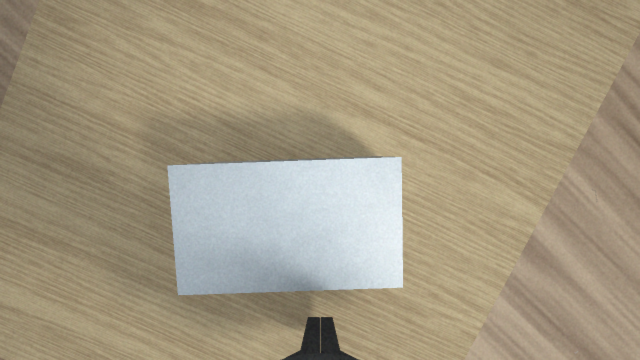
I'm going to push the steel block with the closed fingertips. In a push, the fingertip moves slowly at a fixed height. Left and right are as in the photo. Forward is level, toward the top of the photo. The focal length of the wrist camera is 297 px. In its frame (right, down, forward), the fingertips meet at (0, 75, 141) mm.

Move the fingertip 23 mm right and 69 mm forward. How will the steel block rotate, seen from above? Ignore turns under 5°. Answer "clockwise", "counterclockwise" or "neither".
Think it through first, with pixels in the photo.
The push goes from (320, 338) to (371, 194).
In the photo, it goes mostly up.
The center of mass is at (292, 215).
The push's line passes right of the center of mass.
Pushing up, right of the center of mass, turns it counterclockwise.
Answer: counterclockwise
